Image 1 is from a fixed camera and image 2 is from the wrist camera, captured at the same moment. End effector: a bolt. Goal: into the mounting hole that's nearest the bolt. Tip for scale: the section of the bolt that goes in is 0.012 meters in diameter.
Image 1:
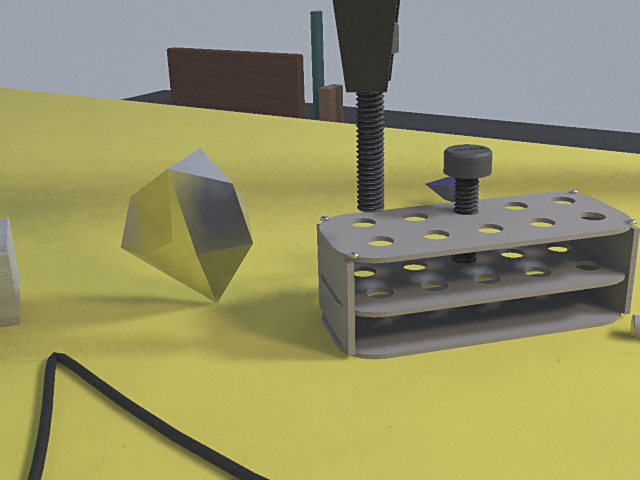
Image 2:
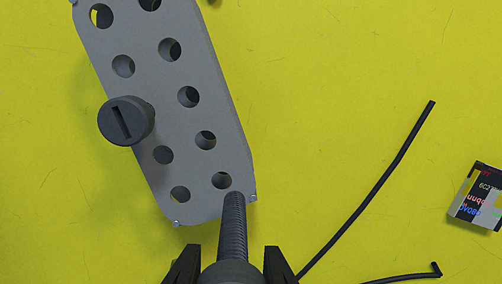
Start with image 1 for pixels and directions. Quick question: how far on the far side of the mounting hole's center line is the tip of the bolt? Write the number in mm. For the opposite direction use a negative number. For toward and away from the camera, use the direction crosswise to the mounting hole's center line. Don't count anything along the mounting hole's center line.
-7.9
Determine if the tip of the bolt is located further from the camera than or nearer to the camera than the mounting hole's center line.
Nearer
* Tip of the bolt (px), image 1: (370, 208)
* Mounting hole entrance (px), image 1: (380, 240)
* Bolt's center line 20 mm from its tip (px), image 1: (370, 162)
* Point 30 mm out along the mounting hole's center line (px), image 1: (380, 175)
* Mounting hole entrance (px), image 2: (221, 181)
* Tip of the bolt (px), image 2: (234, 200)
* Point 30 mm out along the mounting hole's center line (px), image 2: (217, 204)
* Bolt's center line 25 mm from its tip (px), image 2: (233, 224)
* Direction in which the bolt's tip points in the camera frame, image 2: [-0.04, -0.24, 0.97]
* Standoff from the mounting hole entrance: 17.6 mm
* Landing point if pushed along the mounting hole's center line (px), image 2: (235, 187)
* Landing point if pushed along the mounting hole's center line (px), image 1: (371, 247)
